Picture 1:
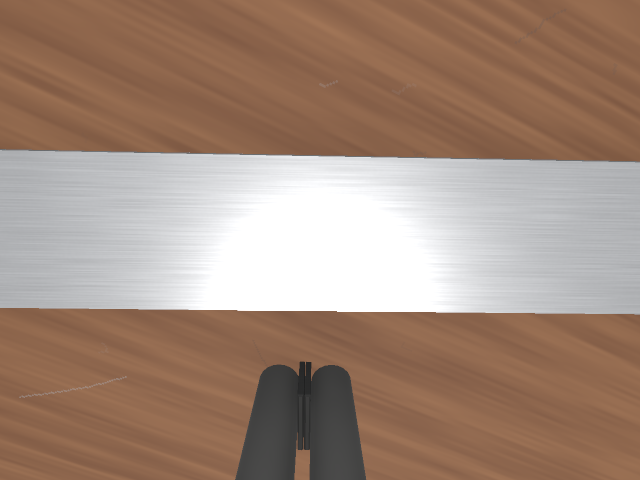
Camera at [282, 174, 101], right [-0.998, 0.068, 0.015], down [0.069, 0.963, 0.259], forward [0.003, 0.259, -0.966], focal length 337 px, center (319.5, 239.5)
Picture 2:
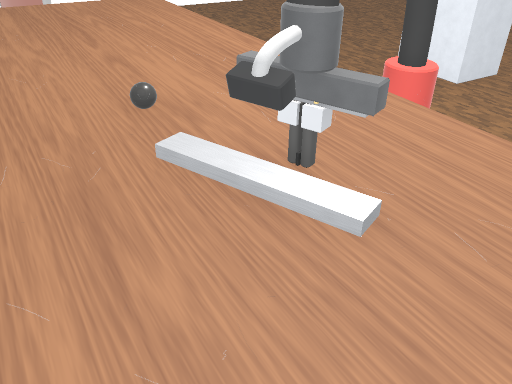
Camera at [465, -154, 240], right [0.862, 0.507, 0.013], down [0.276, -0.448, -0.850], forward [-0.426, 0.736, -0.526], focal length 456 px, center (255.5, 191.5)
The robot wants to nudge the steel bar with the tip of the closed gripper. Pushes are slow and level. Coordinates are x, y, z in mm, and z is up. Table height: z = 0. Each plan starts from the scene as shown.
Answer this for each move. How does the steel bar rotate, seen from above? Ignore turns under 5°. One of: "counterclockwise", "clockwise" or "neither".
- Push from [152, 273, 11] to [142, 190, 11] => counterclockwise
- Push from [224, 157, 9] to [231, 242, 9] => clockwise
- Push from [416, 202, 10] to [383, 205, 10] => neither
